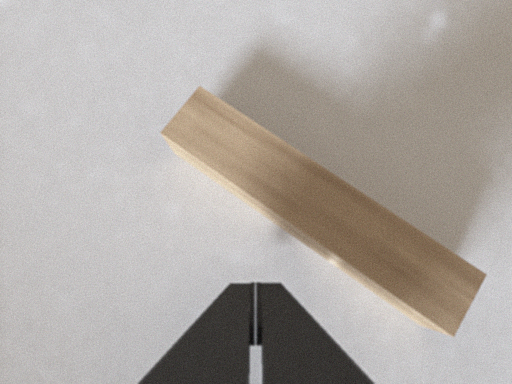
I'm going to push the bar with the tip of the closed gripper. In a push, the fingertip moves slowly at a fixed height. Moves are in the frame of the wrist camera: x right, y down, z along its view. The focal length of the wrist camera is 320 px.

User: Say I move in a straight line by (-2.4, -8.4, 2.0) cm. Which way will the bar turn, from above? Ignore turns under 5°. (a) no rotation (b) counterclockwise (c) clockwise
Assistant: c

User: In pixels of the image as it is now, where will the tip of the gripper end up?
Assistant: (197, 70)

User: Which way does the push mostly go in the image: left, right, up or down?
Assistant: up
